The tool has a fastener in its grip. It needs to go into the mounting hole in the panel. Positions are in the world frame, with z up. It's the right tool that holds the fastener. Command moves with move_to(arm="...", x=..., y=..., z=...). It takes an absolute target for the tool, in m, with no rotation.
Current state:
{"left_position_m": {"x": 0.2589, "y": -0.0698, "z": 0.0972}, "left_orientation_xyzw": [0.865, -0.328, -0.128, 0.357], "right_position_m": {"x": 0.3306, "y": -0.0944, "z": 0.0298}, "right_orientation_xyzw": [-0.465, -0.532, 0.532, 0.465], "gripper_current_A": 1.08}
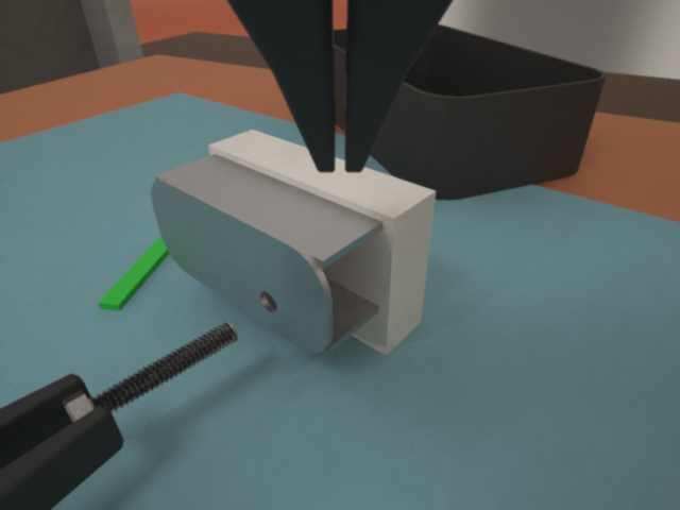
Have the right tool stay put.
move_to(arm="right", x=0.3306, y=-0.0944, z=0.0298)
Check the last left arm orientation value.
[0.865, -0.328, -0.128, 0.357]
